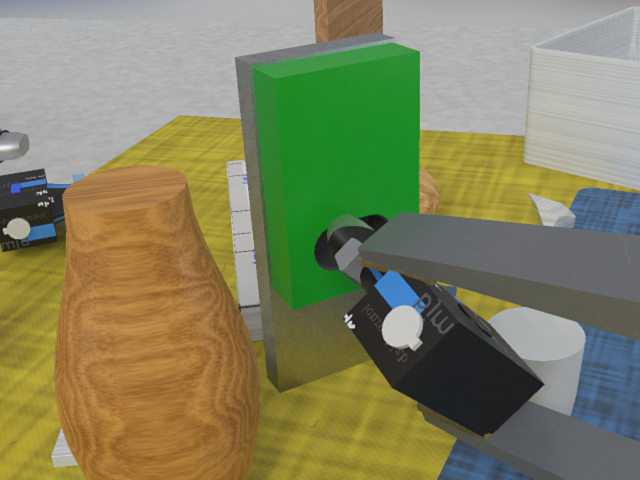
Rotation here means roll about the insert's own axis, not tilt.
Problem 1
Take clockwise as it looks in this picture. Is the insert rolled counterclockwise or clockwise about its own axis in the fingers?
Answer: Counterclockwise
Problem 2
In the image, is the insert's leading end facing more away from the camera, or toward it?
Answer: Away
